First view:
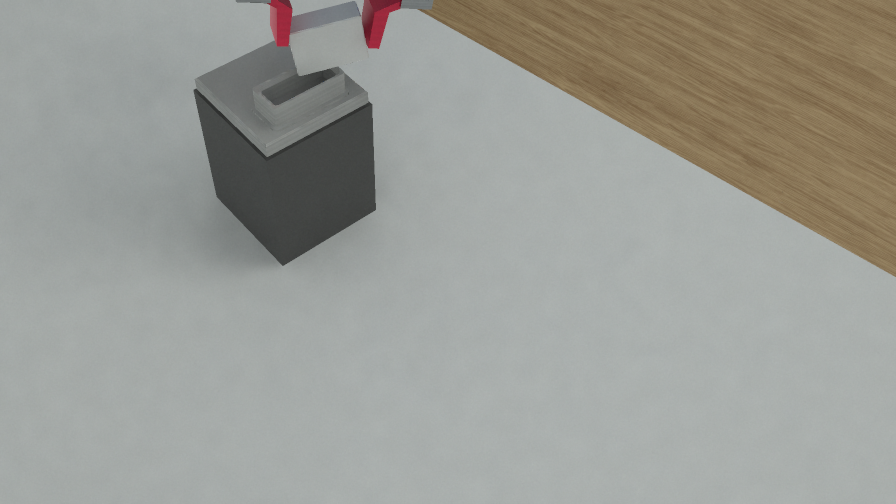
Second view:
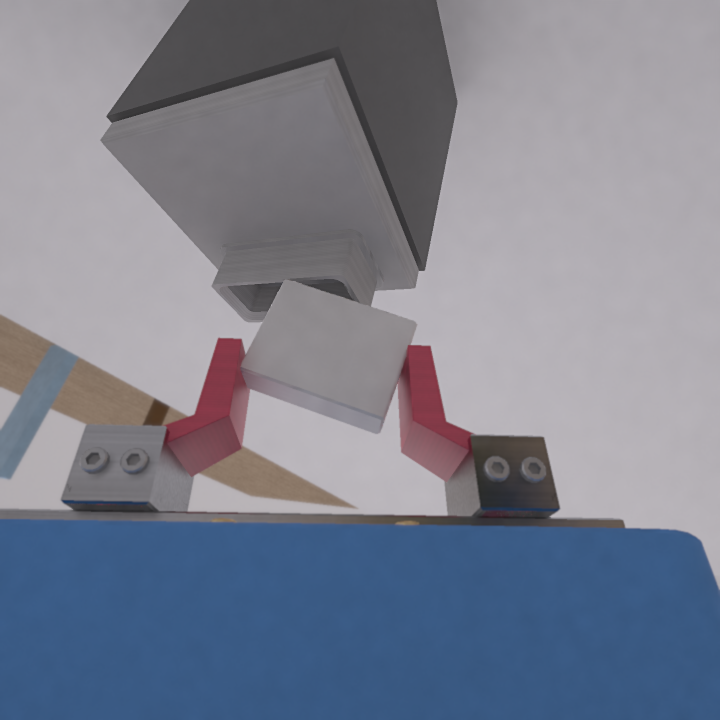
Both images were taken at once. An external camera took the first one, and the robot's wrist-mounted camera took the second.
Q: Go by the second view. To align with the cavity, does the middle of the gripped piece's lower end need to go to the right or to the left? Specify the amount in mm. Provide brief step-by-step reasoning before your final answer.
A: Leading end at (349, 311), cavity at (288, 301)
Gap along the axis ≈ 3.7 mm
Pushed straight in, it lands at (352, 301)
Its miss has a component of 60.7 px to the right
Scale that way ≈ 3.35 px/mm
Offset = 60.7 / 3.35 = 18.1 mm
Final answer: 18.1 mm left
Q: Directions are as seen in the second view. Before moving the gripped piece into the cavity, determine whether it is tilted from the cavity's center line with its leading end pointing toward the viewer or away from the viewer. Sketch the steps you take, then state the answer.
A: If it were straight, the gripped piece would be seen about 58° from end-on
It's seen about 60° from end-on
Its tail end leans 60 - 58 = 2° away from the viewer, so its leading end points toward the viewer
Final answer: toward
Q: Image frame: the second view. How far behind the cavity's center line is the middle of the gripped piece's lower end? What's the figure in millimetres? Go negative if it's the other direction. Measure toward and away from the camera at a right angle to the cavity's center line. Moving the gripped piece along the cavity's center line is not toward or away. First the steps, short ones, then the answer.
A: The second view: leading end at (349, 311), cavity at (288, 301)
The first view: leading end at (331, 59), cavity at (298, 80)
Let g be the gap along the axis, d the offset away from the second view's camera, and s the offset to the right in the second view
s ≈ 18.1 mm
In the second view it looks -3.3 mm out along the axis: 0.86 g + 0.51 d - 0.04 s = -3.3
In the first view it looks 9.4 mm out along the axis: 0.76 g - 0.65 d - 0.04 s = 9.4
Solving: g = 3.7 mm, d = -11.3 mm
Final answer: -11.3
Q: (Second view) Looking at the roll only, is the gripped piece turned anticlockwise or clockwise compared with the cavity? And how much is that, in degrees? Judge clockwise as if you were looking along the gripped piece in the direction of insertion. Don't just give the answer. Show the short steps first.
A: Across its leading end, its midline runs from (288, 291) to (412, 332)
Matched to the cavity, that would run from (296, 307) to (410, 316)
So it's rolled about 25° clockwise
Final answer: 25 degrees clockwise
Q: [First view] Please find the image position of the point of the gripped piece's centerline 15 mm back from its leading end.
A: (326, 38)
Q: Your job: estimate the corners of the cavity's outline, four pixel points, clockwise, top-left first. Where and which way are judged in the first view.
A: (259, 89), (320, 58), (336, 71), (275, 103)
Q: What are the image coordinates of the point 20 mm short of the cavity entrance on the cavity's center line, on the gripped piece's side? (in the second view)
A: (269, 357)
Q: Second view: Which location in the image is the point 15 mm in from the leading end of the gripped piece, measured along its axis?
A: (331, 355)
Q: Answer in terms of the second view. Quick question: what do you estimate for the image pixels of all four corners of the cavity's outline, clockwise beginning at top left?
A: (223, 290), (337, 283), (356, 313), (248, 317)
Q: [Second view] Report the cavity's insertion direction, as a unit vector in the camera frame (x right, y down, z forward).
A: [0.21, -0.87, 0.45]
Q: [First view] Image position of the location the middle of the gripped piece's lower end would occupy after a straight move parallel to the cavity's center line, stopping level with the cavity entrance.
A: (332, 65)
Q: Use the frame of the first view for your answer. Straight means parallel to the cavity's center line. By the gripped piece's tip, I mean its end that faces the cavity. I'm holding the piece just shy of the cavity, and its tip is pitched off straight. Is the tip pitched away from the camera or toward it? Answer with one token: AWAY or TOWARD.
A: AWAY
